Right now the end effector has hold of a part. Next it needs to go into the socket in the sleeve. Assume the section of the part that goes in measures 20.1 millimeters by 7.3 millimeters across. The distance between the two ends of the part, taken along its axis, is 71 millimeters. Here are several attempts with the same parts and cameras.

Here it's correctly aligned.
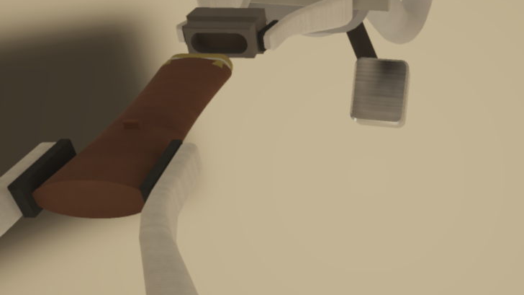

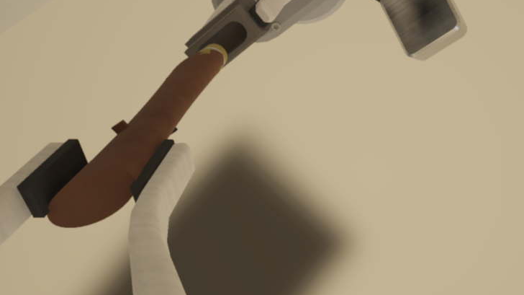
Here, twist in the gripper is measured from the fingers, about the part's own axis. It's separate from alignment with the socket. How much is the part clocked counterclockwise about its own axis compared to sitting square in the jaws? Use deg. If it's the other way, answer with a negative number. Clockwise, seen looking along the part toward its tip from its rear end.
+31.9
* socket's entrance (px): (221, 44)
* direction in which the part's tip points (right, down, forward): [-0.02, -0.57, 0.82]

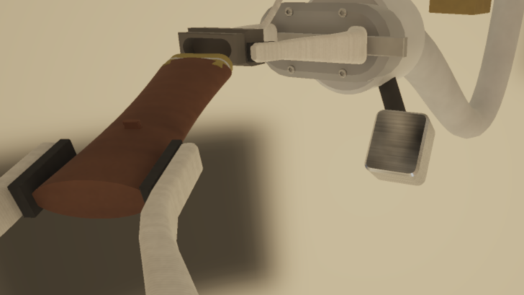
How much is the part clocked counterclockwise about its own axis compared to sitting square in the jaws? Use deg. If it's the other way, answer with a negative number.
0.0
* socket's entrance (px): (206, 48)
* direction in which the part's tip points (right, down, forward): [-0.02, -0.57, 0.82]

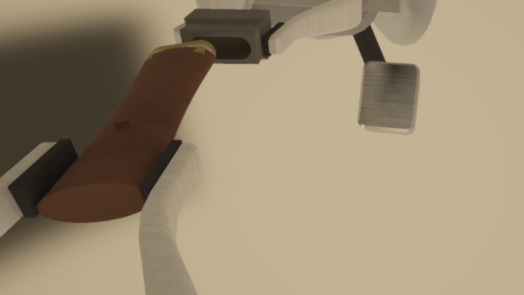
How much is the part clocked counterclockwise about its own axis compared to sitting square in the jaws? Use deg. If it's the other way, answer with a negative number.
+8.3
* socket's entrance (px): (220, 48)
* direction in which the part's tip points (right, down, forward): [-0.09, -0.62, 0.78]
